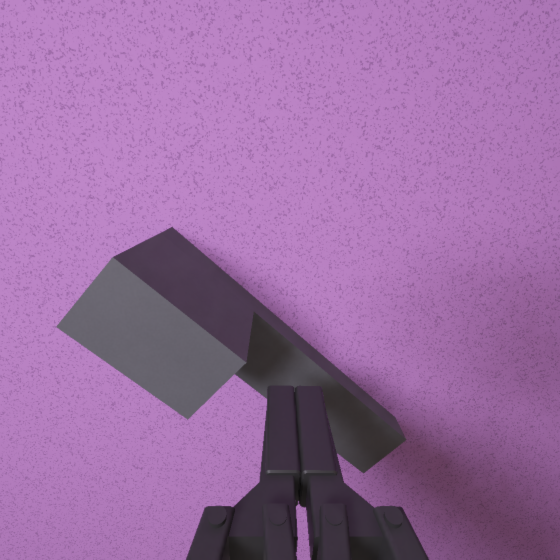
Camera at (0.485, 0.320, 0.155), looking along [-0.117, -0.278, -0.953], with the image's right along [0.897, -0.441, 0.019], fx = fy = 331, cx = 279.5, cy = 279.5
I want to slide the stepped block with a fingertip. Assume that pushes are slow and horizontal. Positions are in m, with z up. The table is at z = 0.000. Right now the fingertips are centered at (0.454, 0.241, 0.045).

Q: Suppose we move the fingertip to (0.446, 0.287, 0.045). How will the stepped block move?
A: It slides, and turns counterclockwise by about 10° (seen from above).
